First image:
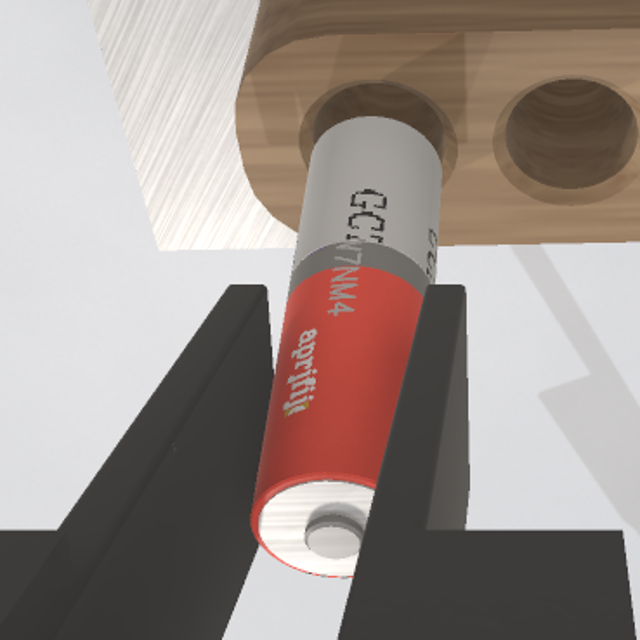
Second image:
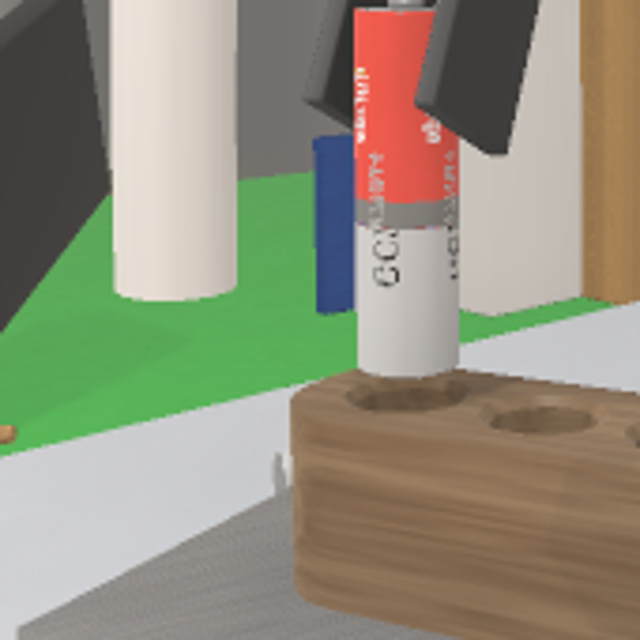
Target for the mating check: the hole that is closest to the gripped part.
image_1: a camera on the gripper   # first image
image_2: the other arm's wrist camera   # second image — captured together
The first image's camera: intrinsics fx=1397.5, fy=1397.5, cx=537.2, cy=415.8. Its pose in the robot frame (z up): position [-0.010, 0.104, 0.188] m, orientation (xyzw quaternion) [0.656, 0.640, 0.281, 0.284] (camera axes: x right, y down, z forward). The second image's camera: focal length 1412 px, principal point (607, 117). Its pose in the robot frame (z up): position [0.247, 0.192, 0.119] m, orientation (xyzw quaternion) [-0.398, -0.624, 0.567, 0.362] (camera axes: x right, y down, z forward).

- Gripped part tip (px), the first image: (376, 169)
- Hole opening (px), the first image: (378, 147)
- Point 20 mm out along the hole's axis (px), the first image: (364, 266)
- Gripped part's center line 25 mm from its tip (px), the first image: (358, 327)
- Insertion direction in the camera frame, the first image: [0.00, -0.73, 0.68]
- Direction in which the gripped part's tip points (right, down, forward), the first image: [-0.01, -0.73, 0.68]
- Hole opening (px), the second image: (408, 394)
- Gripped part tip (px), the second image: (408, 365)
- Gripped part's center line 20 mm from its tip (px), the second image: (407, 224)
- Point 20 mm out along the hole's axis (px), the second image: (406, 253)
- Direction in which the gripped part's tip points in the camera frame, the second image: [-0.01, 1.00, 0.10]
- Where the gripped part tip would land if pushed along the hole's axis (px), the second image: (409, 393)
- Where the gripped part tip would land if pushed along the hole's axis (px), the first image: (379, 146)
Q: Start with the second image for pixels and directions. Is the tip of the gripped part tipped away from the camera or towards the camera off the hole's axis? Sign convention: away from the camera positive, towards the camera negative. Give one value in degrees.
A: 0
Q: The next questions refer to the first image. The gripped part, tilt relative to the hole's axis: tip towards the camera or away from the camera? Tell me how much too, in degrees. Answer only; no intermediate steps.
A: 0°
